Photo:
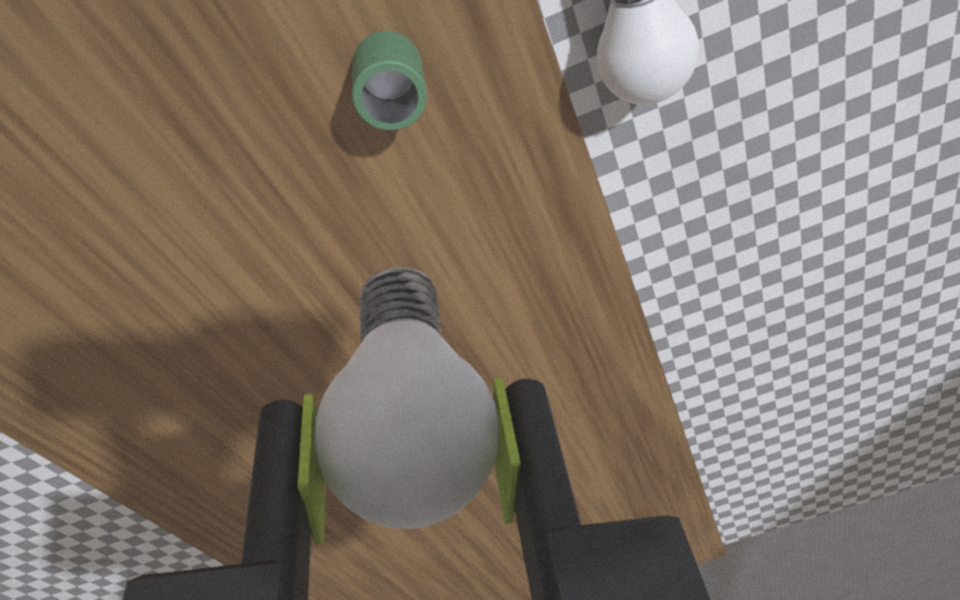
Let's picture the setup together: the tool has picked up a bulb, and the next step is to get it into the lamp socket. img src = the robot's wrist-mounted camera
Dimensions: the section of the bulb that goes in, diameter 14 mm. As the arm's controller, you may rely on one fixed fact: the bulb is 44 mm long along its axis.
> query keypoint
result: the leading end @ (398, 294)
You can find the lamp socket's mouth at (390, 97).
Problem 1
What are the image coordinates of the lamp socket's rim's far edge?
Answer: (391, 123)
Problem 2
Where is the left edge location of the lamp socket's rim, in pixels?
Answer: (361, 98)
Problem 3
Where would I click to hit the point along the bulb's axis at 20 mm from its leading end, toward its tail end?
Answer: (404, 378)
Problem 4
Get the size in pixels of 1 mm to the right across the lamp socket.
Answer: 3.8
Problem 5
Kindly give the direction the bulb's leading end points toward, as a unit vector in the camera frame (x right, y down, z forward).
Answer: [-0.14, -0.68, 0.72]
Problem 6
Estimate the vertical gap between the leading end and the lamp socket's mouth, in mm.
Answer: 76.5
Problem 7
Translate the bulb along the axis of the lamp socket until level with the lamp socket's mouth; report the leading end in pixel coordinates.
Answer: (384, 97)
